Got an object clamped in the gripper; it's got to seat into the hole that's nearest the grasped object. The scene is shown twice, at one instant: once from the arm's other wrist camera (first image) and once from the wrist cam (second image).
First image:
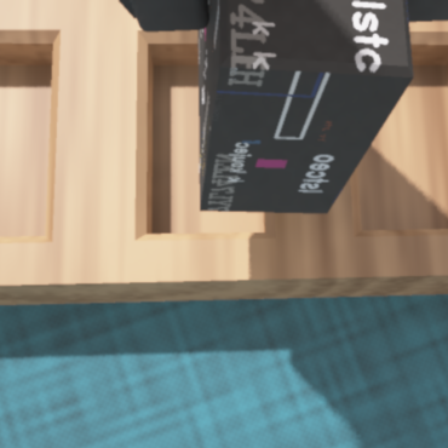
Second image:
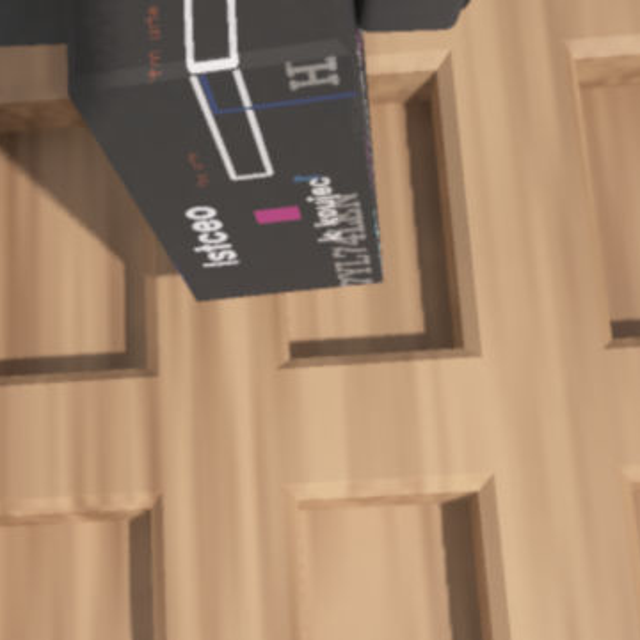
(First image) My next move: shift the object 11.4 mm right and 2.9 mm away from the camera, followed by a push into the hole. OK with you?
No. That move goes the wrong way. Swing the object's back end 6 degrees left, pivoting on its leading end. Move the object 11.4 mm left and 2.9 mm away from the camera. Then slide it straight in.

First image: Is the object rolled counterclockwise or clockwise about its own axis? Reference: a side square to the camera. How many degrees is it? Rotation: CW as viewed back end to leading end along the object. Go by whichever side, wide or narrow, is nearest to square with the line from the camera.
counterclockwise, 15 degrees

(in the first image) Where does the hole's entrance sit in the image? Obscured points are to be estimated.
(204, 131)

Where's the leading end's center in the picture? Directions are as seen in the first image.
(260, 107)

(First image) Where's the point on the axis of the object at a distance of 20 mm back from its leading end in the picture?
(275, 51)

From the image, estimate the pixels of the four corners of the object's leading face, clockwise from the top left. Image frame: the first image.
(202, 8), (311, 16), (320, 210), (204, 208)

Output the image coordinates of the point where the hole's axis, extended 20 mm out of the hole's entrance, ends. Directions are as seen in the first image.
(198, 83)

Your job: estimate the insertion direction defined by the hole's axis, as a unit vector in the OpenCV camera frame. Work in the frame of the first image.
[-0.07, 0.24, 0.97]

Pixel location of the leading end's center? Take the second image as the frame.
(281, 141)

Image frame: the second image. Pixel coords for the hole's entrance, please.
(365, 204)

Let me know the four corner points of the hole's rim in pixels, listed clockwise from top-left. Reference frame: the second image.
(273, 74), (438, 62), (466, 343), (289, 354)

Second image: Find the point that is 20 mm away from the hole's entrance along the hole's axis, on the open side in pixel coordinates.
(372, 135)

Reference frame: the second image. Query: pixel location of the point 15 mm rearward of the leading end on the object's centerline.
(263, 80)

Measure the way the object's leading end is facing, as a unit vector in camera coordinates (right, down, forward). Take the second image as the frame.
[0.18, 0.24, 0.95]

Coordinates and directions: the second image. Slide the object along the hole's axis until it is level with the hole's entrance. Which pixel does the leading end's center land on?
(284, 193)

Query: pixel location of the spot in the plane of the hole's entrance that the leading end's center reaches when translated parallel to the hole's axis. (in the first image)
(259, 142)
